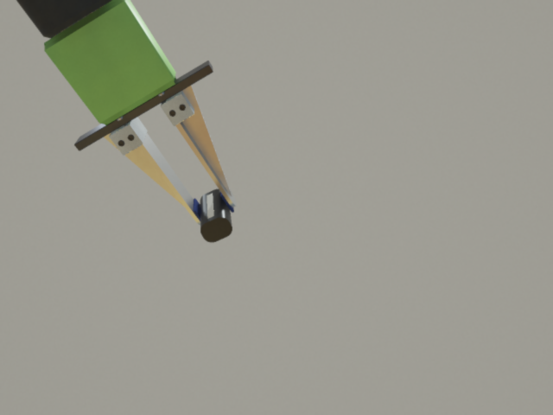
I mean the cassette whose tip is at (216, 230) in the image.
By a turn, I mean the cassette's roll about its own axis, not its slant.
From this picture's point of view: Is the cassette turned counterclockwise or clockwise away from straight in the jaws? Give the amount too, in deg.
5° clockwise
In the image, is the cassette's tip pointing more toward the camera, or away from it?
Toward
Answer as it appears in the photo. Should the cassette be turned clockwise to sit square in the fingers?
No
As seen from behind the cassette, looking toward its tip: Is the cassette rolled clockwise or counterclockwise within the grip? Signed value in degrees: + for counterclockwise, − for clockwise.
5
